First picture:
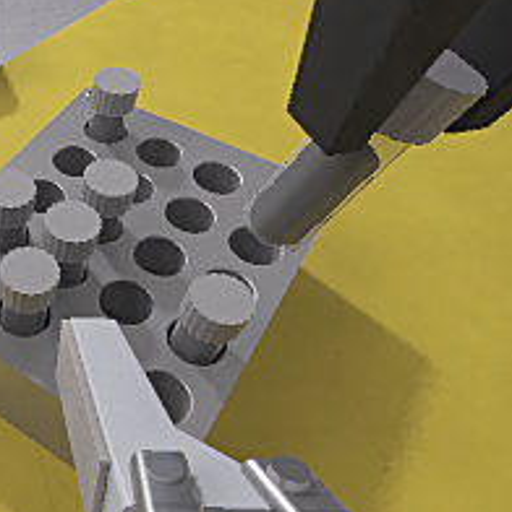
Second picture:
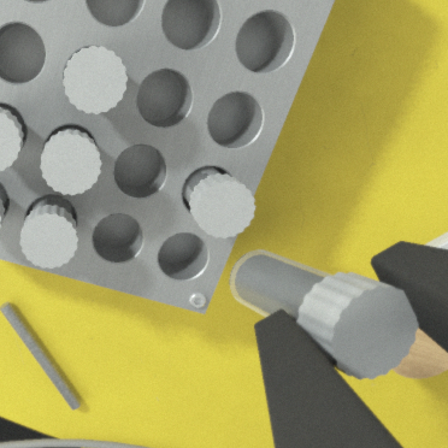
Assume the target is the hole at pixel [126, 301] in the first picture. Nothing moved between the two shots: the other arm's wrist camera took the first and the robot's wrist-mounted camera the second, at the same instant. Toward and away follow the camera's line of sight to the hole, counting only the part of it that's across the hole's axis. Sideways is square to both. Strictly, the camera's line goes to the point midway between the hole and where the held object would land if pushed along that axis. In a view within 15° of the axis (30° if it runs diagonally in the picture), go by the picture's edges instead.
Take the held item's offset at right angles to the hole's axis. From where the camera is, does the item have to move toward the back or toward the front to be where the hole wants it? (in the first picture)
back
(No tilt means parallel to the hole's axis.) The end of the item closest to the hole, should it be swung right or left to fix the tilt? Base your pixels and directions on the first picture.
It should be swung right.
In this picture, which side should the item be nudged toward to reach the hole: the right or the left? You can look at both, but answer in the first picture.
It should be nudged toward the left.
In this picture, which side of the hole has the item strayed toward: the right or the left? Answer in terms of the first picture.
It has strayed toward the right.
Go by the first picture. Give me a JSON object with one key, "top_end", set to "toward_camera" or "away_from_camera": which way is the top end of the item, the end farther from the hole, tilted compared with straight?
{"top_end": "away_from_camera"}
